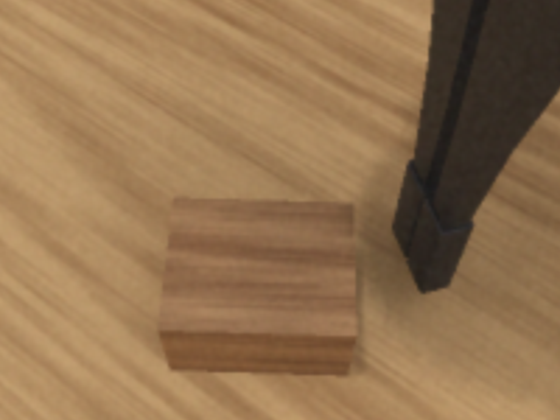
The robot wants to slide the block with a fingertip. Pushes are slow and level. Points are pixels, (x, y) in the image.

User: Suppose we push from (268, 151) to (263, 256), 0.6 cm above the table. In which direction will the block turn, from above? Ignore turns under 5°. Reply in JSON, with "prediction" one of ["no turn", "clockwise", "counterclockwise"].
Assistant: {"prediction": "no turn"}
